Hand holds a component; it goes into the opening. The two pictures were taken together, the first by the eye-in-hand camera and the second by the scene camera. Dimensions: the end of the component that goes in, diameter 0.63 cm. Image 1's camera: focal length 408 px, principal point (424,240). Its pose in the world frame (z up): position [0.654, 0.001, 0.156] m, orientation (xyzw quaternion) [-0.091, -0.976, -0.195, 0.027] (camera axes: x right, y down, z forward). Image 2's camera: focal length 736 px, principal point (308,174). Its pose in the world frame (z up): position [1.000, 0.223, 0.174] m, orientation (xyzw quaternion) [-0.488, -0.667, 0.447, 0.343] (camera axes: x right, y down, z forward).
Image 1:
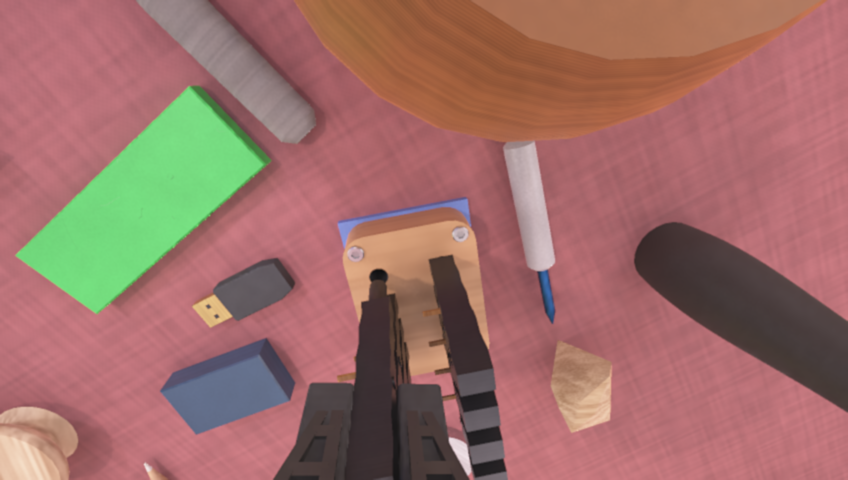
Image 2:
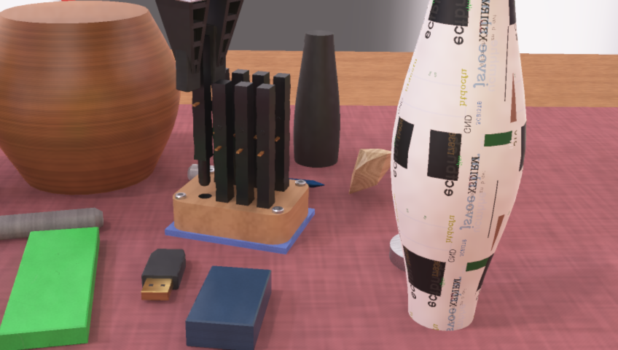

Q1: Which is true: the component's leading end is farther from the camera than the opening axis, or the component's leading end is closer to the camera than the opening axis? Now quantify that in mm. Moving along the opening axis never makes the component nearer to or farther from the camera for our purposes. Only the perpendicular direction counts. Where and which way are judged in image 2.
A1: 0 mm

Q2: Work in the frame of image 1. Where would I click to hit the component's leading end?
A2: (378,285)

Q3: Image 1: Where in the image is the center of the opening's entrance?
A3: (378,276)

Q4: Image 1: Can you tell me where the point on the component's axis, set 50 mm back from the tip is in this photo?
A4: (375,383)

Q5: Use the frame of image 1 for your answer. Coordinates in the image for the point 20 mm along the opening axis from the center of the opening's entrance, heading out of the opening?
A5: (377,305)

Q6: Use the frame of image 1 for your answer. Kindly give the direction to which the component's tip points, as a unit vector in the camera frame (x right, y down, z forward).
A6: [-0.09, -0.38, 0.92]

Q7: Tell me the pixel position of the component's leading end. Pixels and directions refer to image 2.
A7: (204,184)

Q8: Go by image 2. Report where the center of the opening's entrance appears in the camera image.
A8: (205,196)

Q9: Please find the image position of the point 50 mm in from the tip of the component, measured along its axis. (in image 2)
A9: (201,92)

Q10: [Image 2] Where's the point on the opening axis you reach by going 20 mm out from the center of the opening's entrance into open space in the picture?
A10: (203,160)

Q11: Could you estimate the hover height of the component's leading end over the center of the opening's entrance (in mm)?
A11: 7 mm

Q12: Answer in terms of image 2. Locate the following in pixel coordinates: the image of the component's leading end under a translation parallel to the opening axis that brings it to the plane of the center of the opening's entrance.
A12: (205,196)

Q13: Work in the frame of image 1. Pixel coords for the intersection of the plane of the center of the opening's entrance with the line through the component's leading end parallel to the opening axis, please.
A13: (378,276)
